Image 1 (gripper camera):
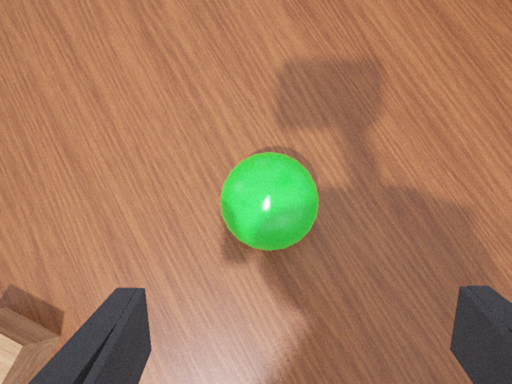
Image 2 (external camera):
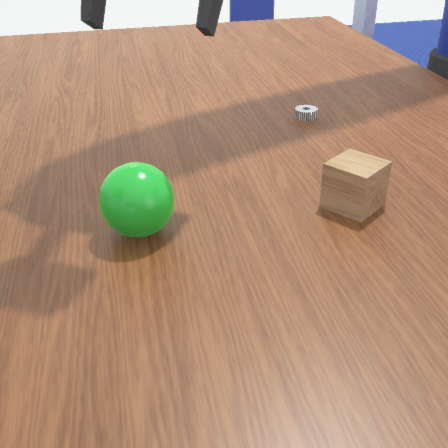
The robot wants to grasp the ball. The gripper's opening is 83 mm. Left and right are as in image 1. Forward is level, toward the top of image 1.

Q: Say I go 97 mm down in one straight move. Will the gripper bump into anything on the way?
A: No.
